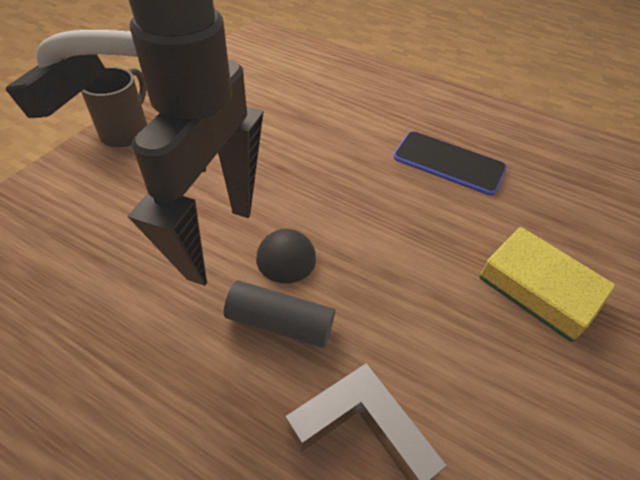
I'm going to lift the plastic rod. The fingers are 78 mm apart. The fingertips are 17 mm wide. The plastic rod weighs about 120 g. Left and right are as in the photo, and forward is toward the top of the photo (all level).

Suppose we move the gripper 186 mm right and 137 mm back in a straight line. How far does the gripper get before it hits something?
All the way
